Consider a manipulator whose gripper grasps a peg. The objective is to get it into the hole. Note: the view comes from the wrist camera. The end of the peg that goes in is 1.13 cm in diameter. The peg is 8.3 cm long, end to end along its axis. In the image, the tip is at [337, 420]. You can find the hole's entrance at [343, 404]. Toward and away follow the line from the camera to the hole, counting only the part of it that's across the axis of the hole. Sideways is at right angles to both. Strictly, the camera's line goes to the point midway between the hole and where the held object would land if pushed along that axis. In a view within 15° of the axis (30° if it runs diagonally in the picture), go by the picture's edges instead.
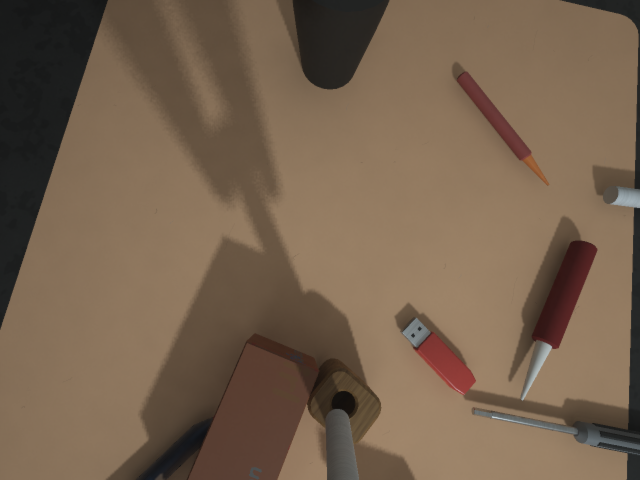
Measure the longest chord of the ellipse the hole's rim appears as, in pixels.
26
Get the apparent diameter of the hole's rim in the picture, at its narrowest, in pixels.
24
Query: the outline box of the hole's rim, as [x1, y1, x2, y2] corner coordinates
[331, 391, 355, 417]
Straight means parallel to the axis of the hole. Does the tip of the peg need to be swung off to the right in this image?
No.
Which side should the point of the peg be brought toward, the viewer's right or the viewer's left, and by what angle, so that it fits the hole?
The viewer's left, 8°
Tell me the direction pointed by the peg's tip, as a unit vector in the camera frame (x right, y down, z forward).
[0.00, 0.00, 1.00]
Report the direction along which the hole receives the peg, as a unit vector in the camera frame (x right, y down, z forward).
[-0.08, 0.16, 0.98]
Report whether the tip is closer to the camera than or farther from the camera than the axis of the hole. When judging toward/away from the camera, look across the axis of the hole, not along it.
Farther
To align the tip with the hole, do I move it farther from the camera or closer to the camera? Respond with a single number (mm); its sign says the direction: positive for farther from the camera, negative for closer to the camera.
-5.0
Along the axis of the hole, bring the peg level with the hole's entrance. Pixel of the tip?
[337, 420]
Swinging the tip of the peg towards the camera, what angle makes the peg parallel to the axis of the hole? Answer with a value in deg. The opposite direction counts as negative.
-7
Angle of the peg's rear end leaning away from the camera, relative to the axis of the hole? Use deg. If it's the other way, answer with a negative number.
+7
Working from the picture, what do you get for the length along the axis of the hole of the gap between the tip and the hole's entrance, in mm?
1.2
